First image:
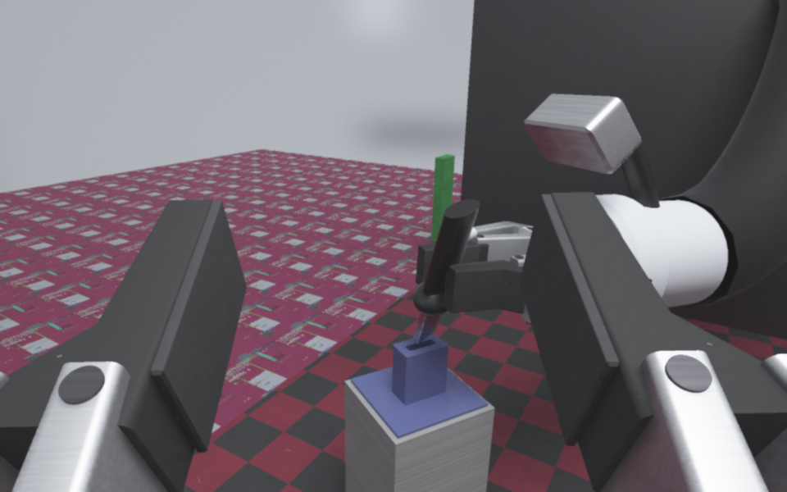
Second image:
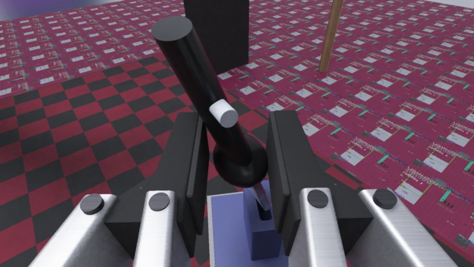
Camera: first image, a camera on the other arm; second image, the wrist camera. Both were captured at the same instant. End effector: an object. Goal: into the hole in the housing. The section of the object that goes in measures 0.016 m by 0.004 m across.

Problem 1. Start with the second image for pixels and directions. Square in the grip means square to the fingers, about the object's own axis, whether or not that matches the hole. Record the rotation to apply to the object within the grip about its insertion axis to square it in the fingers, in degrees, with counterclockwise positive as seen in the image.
-27°
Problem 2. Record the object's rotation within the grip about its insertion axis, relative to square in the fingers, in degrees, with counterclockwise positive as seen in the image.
+27°
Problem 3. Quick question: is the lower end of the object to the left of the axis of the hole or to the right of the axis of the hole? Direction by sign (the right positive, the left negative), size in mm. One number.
-1.3
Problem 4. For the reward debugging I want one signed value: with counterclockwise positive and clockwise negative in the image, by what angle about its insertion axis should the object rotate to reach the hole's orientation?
-20°
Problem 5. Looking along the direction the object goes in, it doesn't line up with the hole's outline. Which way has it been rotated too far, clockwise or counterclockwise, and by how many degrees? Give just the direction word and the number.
counterclockwise 20
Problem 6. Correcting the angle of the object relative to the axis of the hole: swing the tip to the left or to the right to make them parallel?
Left
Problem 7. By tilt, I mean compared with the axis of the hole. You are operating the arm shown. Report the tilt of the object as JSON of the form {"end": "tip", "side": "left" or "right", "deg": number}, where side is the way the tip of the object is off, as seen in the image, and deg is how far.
{"end": "tip", "side": "right", "deg": 18}
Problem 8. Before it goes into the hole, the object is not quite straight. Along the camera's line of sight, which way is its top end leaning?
Toward the camera
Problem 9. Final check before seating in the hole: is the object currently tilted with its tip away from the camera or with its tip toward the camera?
It is tilted with its tip 5° away from the camera.
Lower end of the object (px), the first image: [423, 335]
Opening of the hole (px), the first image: [420, 344]
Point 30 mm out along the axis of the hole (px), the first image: [423, 294]
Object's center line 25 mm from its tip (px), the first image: [434, 301]
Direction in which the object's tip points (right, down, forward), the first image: [-0.17, 0.80, 0.57]
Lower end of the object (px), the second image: [260, 197]
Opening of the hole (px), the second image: [262, 203]
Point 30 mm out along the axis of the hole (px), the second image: [266, 160]
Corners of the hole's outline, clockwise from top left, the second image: [253, 189], [264, 188], [272, 219], [260, 221]
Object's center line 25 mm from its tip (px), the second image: [242, 164]
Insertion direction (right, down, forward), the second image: [0.02, 0.76, 0.65]
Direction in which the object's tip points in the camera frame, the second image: [0.34, 0.69, 0.64]
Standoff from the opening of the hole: 6.4 mm
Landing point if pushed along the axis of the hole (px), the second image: [259, 205]
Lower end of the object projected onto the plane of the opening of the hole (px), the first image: [423, 346]
